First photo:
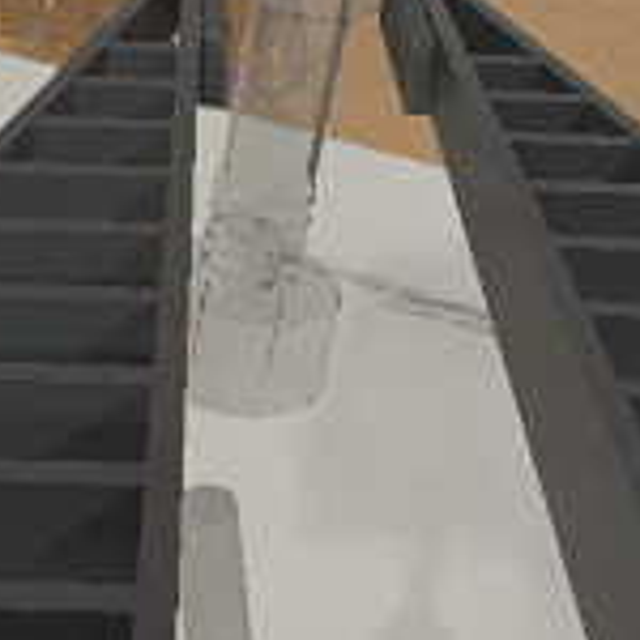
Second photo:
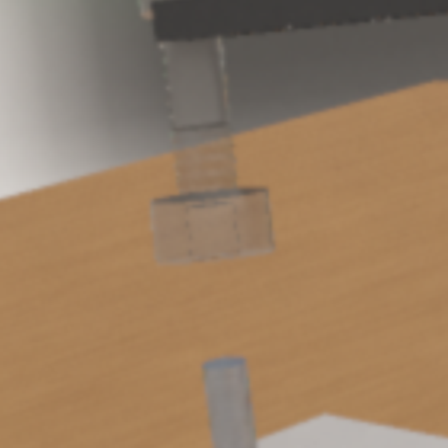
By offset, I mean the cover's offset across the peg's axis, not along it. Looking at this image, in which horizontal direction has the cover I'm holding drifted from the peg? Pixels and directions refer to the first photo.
To the right.
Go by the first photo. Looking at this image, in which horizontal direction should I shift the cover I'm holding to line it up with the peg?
To the left.
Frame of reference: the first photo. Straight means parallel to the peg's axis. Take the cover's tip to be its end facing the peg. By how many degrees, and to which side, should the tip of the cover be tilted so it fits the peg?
15.4° to the right
